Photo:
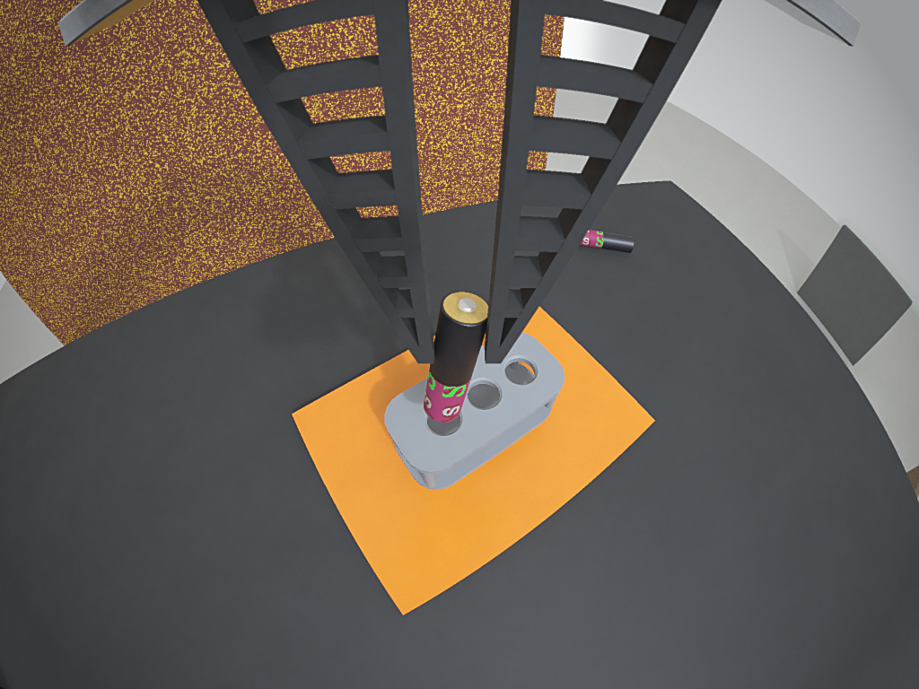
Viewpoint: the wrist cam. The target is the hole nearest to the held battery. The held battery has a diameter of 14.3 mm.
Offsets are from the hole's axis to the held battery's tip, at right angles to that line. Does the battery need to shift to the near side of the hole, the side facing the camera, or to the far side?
far
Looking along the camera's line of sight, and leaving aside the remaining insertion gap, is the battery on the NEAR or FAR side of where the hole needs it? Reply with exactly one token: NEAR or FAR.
NEAR
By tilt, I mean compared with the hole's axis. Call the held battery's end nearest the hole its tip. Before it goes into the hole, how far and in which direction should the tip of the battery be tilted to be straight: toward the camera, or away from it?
6° away from the camera
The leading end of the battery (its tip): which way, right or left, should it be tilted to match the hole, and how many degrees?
Right, 10°
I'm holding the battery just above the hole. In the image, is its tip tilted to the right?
No
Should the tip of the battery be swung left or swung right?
It should be swung right.
